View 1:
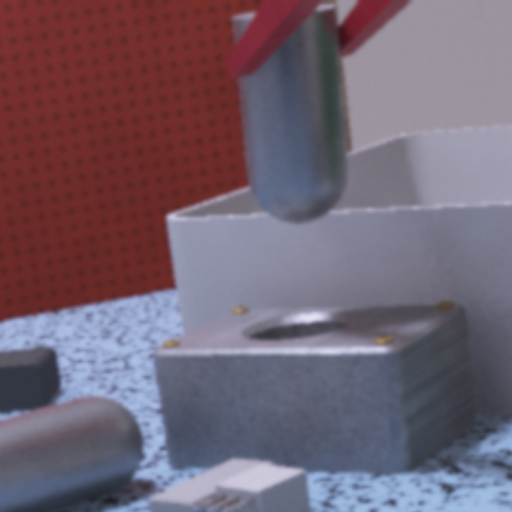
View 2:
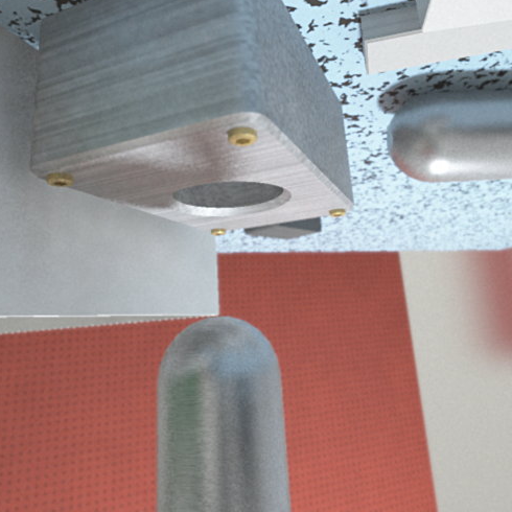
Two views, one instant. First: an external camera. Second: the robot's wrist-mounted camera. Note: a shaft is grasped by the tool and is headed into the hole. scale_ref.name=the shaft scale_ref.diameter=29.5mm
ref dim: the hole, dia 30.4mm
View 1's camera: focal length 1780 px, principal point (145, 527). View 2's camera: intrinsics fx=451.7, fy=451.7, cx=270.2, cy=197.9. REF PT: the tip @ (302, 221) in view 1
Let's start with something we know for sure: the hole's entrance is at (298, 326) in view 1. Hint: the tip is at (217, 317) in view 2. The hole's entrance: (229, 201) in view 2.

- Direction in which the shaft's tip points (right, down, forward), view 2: [-0.07, -0.95, 0.31]
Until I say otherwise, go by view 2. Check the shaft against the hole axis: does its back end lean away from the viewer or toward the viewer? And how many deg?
3 degrees toward
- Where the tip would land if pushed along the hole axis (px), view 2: (212, 199)
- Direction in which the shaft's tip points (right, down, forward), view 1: [0.12, 0.93, 0.34]
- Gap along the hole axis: 31 mm
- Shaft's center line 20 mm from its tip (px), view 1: (296, 153)
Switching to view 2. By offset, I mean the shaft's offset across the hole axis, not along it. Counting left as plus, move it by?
-4 mm
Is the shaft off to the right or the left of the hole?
It's off to the left.
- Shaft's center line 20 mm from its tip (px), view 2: (220, 404)
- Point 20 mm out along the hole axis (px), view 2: (232, 274)
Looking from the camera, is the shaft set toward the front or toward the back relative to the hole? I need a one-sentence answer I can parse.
It is set toward the front.
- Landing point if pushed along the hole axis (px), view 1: (314, 323)
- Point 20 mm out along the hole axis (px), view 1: (290, 260)
